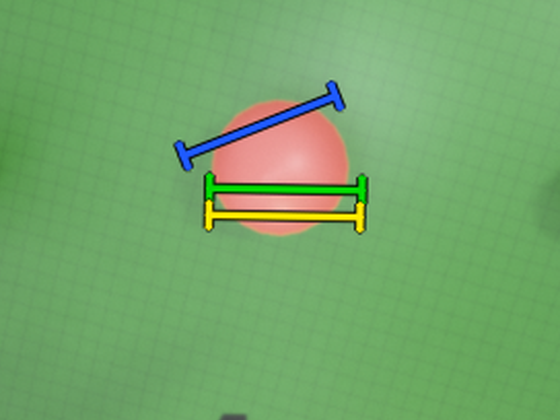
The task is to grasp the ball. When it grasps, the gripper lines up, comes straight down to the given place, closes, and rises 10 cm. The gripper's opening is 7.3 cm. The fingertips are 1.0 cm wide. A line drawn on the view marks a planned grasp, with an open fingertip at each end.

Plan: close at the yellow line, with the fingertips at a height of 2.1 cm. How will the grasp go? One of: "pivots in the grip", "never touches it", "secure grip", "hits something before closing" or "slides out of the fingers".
slides out of the fingers
